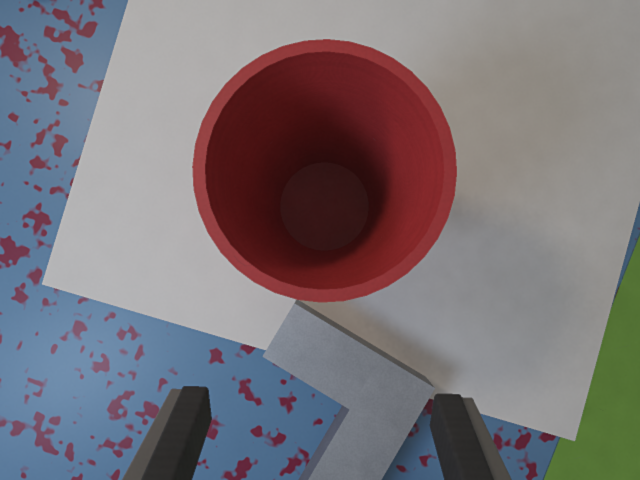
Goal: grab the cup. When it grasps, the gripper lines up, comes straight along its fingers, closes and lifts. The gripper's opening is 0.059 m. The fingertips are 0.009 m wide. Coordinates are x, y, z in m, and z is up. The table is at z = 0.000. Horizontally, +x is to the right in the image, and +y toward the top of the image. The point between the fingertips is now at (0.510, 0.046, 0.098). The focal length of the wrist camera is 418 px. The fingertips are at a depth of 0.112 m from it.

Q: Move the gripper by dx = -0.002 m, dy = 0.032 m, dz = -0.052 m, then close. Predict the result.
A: A finger catches its edge, and pushes it aside.

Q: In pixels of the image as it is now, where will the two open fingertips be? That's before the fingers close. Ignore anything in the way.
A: (240, 272) and (390, 276)

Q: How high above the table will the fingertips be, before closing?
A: 0.047 m

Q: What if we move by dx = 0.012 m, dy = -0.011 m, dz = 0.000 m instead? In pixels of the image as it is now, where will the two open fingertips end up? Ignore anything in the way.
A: (255, 446) and (476, 452)

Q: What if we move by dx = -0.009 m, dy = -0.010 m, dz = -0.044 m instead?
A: (217, 386) and (376, 391)

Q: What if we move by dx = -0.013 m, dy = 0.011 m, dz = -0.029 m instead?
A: (195, 338) and (369, 342)

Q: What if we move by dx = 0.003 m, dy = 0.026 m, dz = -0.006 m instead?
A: (227, 301) and (435, 307)
